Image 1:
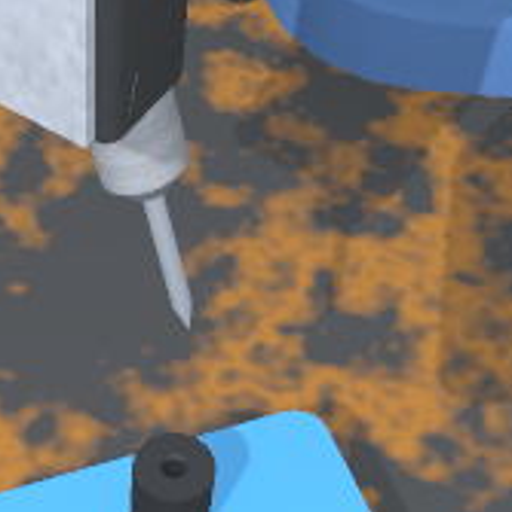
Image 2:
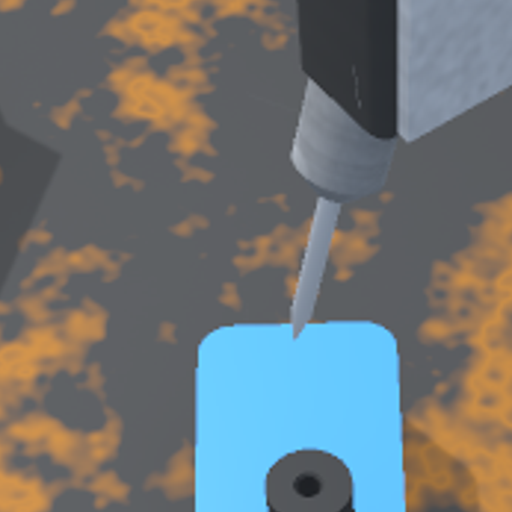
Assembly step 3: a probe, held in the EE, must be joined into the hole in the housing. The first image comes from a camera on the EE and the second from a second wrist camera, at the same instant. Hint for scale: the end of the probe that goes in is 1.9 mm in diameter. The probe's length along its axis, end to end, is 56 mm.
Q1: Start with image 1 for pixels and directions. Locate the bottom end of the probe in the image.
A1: (188, 327)
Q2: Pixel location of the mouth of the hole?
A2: (174, 466)
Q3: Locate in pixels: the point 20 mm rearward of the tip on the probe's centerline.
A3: (137, 140)
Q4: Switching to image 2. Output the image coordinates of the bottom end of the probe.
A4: (294, 339)
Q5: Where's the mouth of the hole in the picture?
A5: (308, 484)
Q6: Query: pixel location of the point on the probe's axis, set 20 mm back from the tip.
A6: (346, 138)
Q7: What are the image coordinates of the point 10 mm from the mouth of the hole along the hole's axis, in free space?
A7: (303, 425)
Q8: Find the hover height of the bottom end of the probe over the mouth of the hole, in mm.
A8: 22.5 mm
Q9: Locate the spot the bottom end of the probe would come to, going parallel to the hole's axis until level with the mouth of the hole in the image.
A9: (308, 485)
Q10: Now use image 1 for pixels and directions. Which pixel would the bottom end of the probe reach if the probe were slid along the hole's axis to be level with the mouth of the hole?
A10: (174, 466)
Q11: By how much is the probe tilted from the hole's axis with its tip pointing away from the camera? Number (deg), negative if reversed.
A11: -10
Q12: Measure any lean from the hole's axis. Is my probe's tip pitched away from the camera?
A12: No.
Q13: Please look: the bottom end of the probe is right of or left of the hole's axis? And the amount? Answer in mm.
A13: right, 0.1 mm
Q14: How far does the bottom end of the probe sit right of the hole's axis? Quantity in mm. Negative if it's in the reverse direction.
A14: 0.1
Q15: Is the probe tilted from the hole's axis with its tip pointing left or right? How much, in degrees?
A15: right, 18 deg
